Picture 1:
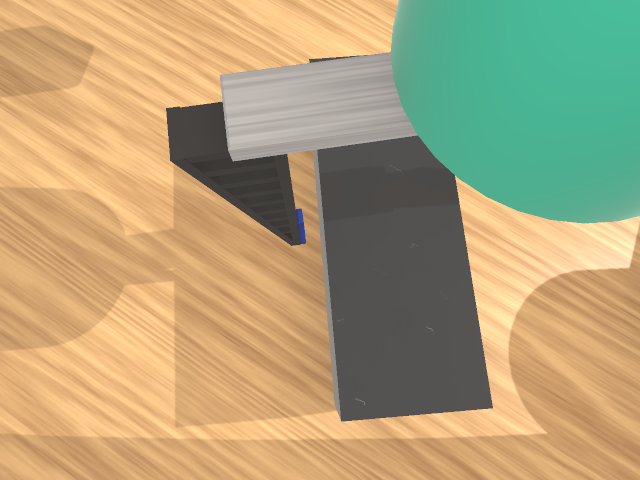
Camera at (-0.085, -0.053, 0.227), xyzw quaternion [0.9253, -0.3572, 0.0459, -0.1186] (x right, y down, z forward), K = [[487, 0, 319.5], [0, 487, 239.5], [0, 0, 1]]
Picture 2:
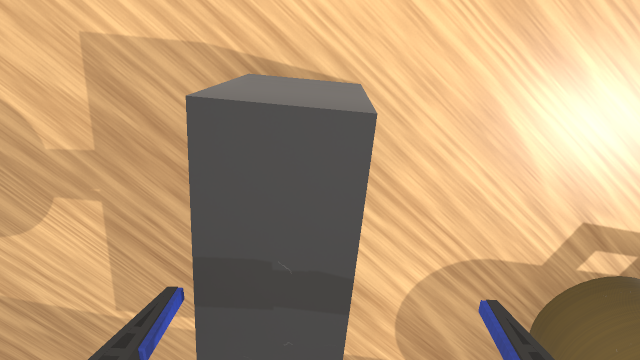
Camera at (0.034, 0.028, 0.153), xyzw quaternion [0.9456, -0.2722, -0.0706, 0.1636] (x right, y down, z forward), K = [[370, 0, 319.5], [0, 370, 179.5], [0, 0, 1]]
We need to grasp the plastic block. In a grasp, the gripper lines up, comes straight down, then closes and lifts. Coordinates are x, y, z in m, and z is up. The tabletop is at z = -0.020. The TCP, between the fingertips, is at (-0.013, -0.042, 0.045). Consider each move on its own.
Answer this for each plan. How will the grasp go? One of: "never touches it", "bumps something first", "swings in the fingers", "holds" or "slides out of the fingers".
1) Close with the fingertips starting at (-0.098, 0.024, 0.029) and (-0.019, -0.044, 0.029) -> bumps something first
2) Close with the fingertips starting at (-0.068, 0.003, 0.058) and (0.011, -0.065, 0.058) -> never touches it
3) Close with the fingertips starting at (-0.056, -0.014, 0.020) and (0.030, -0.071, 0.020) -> holds
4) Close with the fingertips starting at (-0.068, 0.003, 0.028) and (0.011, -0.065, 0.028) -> holds
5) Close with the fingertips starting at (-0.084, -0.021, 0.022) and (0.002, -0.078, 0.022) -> holds
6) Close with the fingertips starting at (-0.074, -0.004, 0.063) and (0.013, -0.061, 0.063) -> never touches it
